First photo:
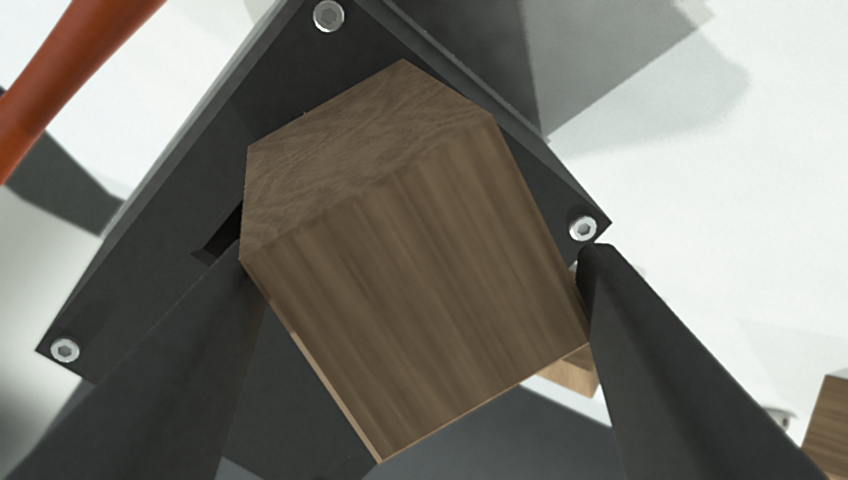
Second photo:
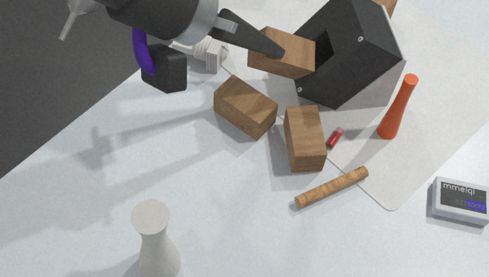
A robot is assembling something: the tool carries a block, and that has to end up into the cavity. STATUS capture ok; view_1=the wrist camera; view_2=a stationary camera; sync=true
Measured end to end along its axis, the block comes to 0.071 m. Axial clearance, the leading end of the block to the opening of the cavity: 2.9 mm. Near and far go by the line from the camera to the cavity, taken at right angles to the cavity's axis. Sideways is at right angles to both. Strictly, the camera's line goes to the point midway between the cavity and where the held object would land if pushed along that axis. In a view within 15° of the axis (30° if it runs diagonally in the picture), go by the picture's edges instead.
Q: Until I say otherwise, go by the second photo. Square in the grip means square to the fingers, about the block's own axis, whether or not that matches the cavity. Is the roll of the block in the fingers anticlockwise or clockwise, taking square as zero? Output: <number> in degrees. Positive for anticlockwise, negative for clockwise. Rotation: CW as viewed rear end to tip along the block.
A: 29
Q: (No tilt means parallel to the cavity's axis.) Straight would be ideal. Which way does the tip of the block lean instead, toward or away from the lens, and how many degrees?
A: Toward the lens, 4°
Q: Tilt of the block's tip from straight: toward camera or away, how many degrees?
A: Toward, 4°
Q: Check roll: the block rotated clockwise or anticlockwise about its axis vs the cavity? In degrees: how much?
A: 22° clockwise
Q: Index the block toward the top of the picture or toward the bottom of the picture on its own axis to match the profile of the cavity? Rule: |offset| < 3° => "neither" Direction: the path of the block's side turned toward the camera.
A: up
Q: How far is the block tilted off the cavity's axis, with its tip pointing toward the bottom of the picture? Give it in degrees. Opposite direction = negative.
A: -5
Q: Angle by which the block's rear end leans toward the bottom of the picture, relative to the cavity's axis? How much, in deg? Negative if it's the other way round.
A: 5
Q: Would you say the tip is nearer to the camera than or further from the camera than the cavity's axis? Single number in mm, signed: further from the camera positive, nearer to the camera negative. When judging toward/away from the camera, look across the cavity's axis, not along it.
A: 9.8
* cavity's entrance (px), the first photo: (320, 238)
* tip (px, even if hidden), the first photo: (368, 175)
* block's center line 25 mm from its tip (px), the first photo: (384, 207)
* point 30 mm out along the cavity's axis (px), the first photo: (319, 301)
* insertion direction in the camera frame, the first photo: [-0.11, -0.41, 0.91]
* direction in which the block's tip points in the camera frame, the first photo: [-0.19, -0.32, 0.93]
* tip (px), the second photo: (305, 61)
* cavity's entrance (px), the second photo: (317, 51)
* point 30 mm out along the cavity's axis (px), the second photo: (299, 42)
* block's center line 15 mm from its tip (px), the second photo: (295, 58)
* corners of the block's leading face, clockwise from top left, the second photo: (296, 52), (315, 43), (314, 71), (296, 79)
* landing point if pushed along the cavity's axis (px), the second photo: (307, 62)
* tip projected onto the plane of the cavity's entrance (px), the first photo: (367, 171)
